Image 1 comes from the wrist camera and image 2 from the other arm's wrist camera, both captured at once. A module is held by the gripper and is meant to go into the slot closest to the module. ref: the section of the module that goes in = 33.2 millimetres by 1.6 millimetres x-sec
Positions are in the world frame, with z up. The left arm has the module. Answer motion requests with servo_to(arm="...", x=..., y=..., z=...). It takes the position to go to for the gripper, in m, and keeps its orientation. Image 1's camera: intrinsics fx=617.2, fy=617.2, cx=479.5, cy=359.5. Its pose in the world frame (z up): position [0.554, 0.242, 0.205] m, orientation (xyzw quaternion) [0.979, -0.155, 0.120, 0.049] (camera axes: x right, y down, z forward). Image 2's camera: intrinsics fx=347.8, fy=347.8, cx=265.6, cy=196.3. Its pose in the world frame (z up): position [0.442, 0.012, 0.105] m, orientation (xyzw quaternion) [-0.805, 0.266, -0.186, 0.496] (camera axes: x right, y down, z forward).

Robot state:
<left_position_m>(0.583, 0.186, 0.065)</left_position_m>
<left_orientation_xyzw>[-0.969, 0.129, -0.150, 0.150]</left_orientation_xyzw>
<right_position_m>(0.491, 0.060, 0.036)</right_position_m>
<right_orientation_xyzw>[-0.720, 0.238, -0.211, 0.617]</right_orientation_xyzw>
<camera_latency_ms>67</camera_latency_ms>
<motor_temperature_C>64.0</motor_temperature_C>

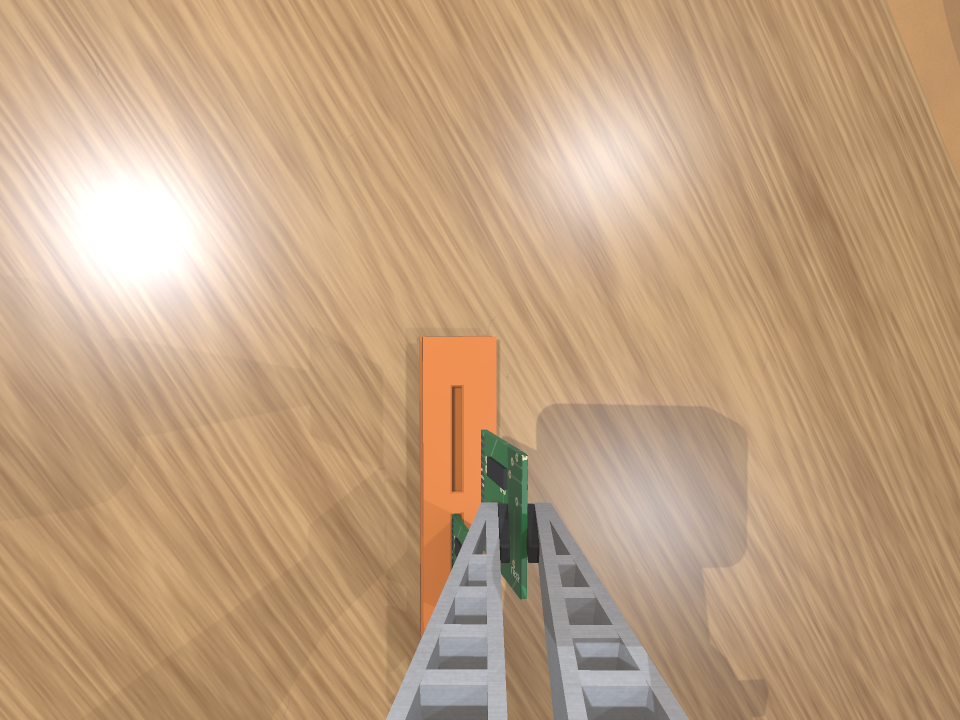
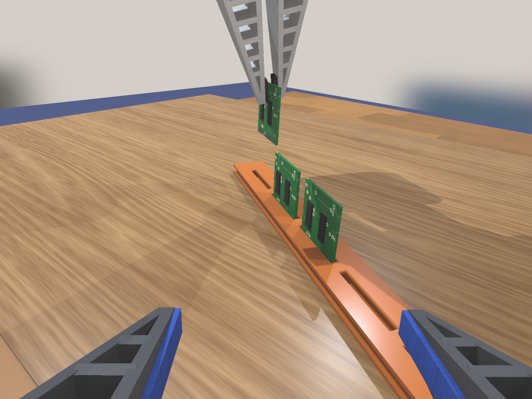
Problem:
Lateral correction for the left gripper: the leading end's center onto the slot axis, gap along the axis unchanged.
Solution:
servo_to(arm="left", x=0.585, y=0.194, z=0.065)

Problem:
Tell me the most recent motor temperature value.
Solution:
64.0 C
